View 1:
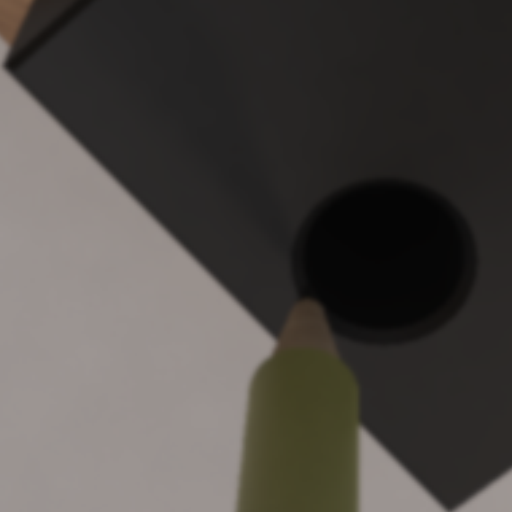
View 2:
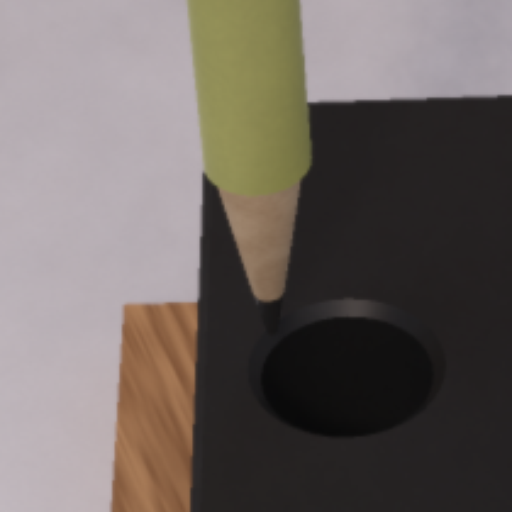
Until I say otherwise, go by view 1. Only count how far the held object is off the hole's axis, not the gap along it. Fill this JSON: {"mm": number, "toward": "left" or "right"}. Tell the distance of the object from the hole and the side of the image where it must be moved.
{"mm": 7.7, "toward": "right"}
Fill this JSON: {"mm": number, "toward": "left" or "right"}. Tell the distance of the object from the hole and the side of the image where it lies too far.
{"mm": 7.7, "toward": "left"}
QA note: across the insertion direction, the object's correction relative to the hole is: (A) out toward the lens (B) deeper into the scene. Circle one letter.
A
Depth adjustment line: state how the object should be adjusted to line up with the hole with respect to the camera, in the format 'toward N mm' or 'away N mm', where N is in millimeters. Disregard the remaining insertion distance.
toward 1.7 mm
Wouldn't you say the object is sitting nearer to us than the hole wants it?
No
